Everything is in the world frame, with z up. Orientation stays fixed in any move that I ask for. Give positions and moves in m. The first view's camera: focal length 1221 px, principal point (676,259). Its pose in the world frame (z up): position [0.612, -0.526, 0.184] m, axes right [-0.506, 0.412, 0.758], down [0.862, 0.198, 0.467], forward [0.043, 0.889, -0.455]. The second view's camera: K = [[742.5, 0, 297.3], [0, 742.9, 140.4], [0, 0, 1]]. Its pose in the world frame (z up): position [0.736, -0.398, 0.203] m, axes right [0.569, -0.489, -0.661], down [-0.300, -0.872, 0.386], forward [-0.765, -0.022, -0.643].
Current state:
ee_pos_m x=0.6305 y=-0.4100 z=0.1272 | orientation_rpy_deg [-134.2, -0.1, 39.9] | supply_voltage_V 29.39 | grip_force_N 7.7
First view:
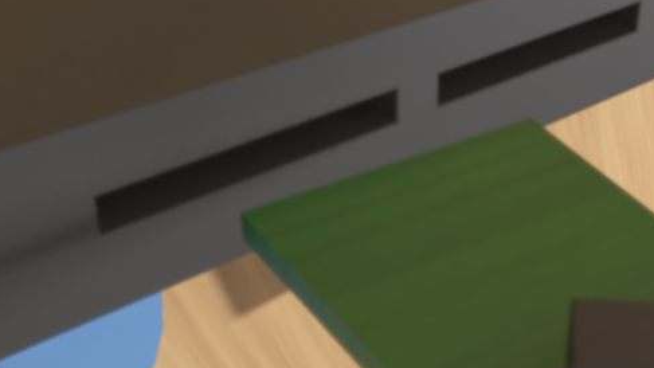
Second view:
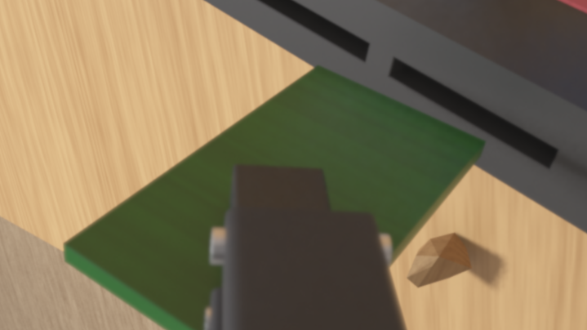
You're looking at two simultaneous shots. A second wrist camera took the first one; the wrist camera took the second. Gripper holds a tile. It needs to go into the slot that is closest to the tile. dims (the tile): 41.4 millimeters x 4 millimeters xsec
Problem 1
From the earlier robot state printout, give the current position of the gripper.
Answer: x=0.6305 y=-0.4100 z=0.1272

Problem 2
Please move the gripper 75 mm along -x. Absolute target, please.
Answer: x=0.5555 y=-0.4100 z=0.1272
